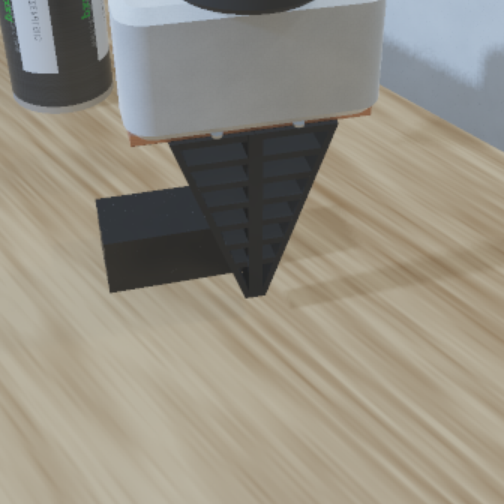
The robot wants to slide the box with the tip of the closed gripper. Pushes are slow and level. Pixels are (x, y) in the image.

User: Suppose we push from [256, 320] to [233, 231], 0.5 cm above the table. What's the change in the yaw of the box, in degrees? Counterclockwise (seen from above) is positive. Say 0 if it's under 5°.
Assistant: 39
